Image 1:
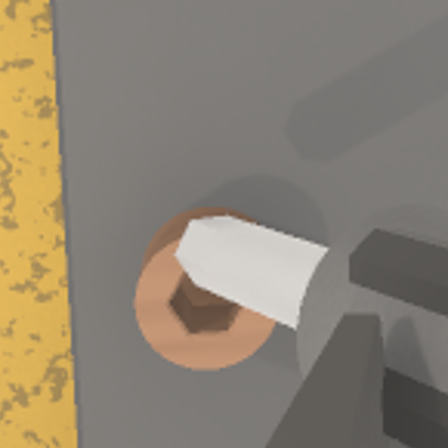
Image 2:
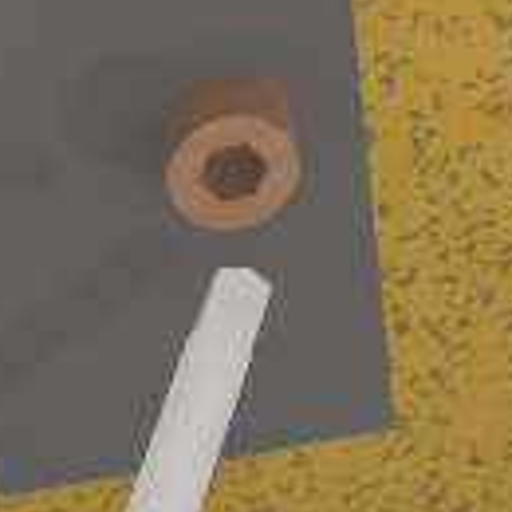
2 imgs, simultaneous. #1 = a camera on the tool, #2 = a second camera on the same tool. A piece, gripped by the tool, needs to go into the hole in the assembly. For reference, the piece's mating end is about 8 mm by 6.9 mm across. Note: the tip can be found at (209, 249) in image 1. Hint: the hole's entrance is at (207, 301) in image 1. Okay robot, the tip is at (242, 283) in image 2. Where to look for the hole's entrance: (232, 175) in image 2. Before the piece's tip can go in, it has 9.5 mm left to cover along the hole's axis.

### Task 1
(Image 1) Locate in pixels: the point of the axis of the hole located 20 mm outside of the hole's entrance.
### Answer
(200, 367)

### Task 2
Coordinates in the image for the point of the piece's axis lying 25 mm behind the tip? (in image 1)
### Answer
(292, 280)

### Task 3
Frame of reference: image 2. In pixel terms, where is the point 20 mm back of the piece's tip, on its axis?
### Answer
(196, 413)

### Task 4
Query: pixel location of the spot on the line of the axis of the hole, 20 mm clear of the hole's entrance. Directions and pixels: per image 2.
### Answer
(242, 277)

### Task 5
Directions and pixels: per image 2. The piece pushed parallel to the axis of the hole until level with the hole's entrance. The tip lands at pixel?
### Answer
(237, 236)

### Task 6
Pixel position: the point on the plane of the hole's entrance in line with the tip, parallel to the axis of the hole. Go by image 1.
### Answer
(212, 223)

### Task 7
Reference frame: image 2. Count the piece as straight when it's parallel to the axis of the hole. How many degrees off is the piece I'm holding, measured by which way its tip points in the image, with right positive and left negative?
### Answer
20°

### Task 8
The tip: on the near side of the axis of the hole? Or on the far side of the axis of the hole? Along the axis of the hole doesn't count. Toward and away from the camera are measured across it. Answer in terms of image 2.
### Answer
far side

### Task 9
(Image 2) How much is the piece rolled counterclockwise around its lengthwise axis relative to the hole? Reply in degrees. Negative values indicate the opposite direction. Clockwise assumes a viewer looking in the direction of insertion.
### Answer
0

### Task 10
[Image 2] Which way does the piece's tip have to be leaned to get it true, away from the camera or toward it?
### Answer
Away

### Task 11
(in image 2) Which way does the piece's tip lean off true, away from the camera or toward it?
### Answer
Toward

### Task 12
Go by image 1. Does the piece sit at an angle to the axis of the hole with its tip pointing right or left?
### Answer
left
